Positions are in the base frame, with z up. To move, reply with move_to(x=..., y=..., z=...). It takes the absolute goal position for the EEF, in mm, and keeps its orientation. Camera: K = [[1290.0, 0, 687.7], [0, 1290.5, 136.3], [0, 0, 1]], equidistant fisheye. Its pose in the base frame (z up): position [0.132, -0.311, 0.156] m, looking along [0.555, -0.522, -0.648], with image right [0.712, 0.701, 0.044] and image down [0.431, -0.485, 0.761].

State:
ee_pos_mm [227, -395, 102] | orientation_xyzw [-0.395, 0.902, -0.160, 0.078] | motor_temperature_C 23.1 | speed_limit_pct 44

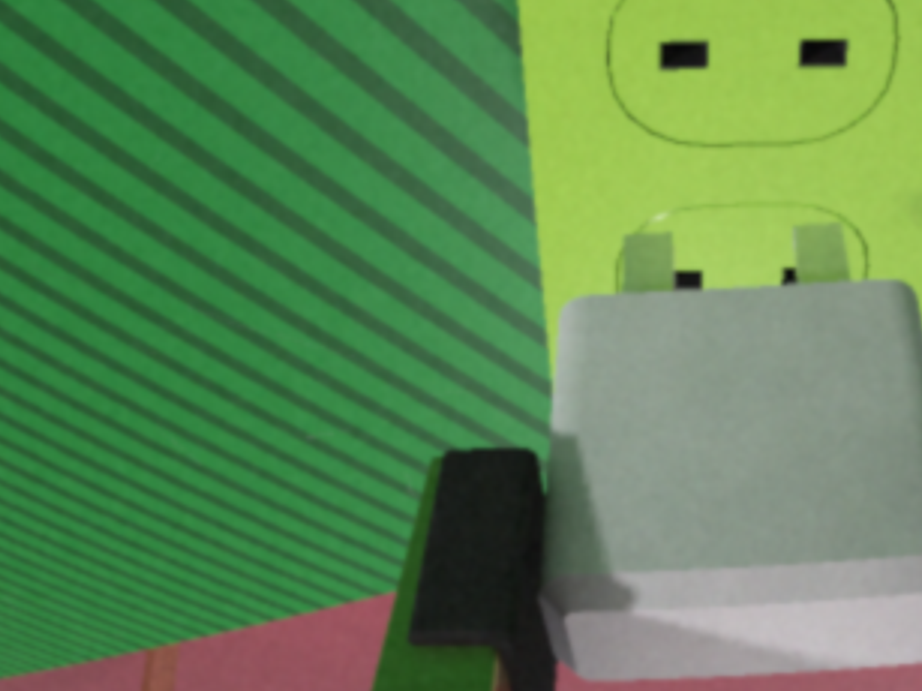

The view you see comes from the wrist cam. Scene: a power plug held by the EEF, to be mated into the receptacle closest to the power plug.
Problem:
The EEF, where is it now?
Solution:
[227, -395, 102]

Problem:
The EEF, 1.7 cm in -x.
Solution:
move_to(x=210, y=-395, z=102)

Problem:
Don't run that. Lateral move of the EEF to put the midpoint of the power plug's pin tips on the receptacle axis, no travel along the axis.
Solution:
move_to(x=231, y=-391, z=102)

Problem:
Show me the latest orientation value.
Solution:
[-0.395, 0.902, -0.160, 0.078]
